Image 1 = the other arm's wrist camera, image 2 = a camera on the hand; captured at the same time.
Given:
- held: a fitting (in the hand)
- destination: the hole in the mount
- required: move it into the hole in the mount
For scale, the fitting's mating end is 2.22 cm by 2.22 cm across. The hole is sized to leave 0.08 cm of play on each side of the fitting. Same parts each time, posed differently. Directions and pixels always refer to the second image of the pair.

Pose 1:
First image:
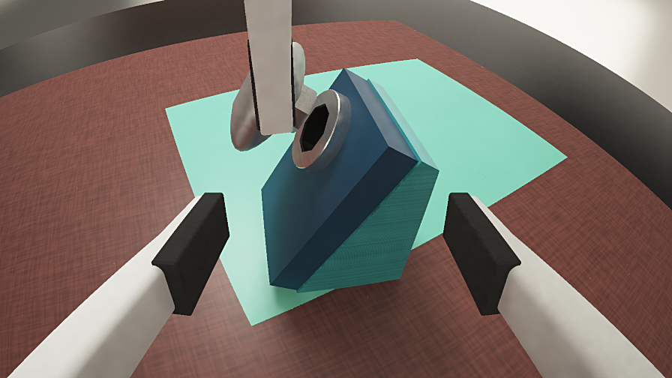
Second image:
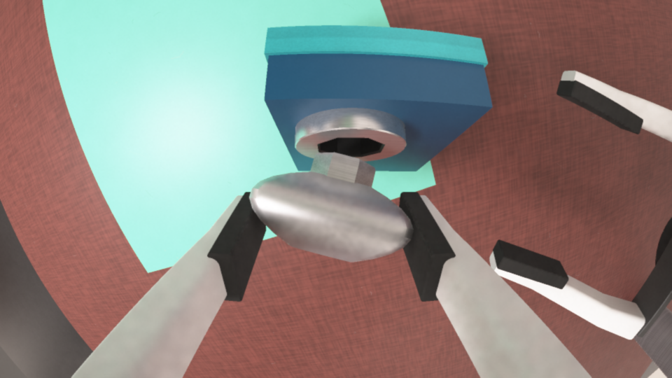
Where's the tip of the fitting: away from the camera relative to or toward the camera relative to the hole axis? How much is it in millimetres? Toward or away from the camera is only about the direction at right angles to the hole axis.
Toward, 4.6 mm
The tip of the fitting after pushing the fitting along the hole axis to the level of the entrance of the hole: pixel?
(345, 144)
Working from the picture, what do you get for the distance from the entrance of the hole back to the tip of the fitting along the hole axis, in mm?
7.1 mm

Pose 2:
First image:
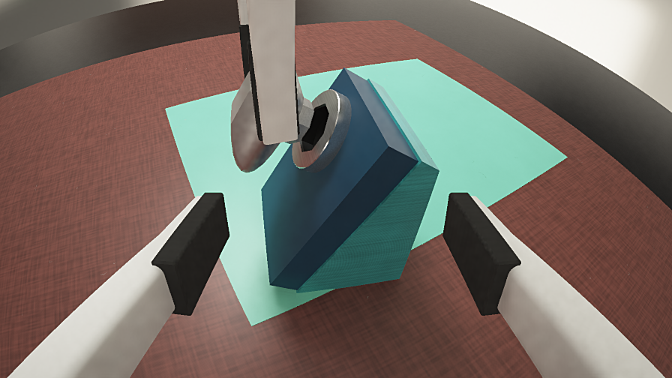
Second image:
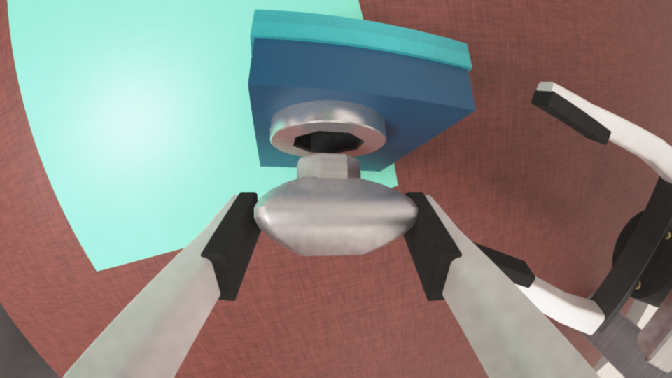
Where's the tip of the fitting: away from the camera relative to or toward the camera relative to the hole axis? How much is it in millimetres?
Away, 0.3 mm
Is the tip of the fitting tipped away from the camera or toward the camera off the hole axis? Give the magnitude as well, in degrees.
Away, 0.3°
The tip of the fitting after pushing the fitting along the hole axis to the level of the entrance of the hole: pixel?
(327, 143)
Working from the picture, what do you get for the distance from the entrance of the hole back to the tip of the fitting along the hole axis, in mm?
7.0 mm

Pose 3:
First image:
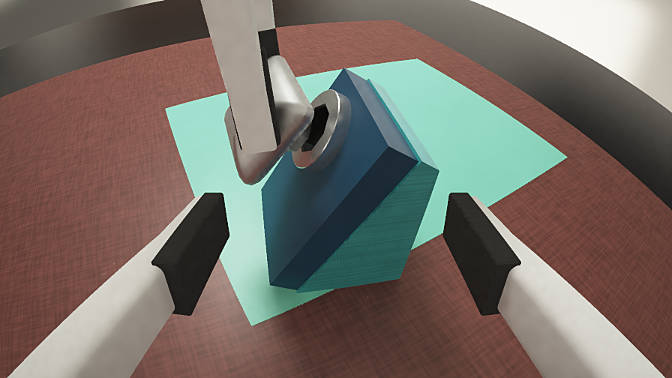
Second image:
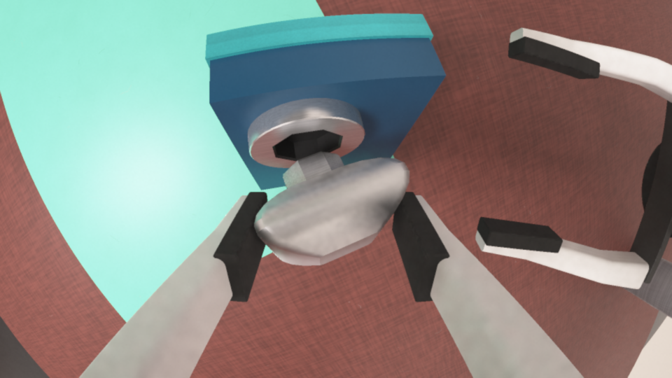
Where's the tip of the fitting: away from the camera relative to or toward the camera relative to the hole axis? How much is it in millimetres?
Away, 5.6 mm
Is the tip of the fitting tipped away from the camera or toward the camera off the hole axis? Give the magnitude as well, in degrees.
Away, 6.6°
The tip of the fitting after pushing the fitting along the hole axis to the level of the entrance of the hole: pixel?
(307, 152)
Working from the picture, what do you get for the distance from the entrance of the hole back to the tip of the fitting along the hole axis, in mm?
6.7 mm

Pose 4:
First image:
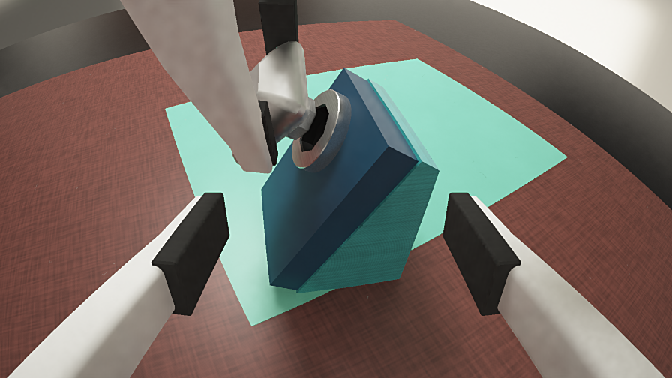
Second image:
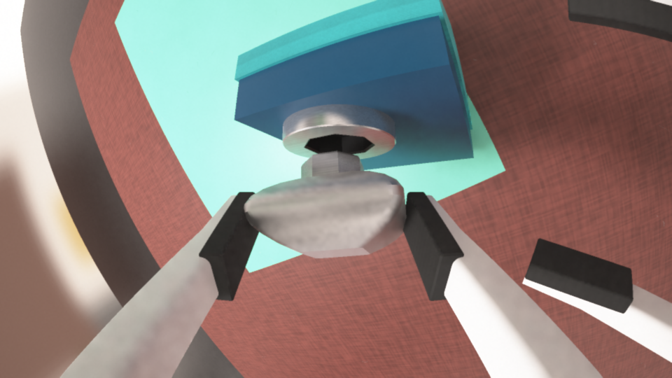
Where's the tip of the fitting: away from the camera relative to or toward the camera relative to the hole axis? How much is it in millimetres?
Away, 1.3 mm
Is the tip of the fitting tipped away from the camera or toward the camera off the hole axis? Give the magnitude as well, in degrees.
Away, 10.3°
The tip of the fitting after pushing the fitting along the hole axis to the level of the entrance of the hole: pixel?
(332, 147)
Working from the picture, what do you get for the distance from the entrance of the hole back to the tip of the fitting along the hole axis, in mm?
6.9 mm

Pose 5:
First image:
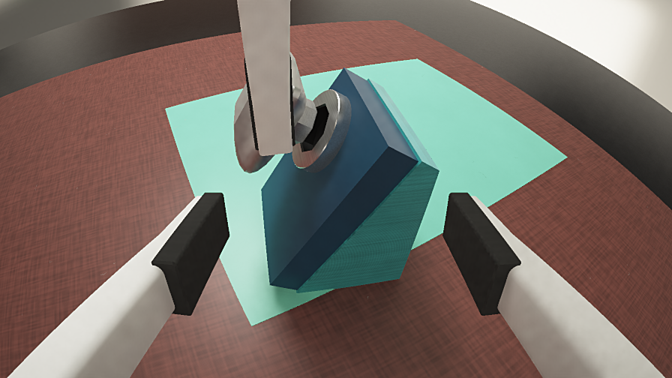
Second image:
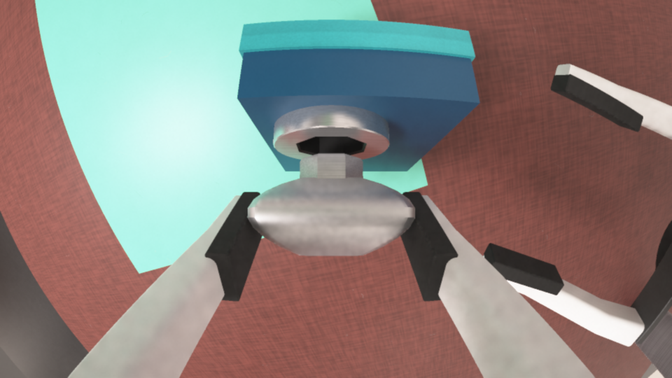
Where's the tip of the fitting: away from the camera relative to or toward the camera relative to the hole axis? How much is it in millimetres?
0.0 mm
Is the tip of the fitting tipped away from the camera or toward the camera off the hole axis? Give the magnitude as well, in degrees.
0.0°
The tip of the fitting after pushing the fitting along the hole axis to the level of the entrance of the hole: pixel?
(331, 147)
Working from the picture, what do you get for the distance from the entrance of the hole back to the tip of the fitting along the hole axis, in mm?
5.4 mm
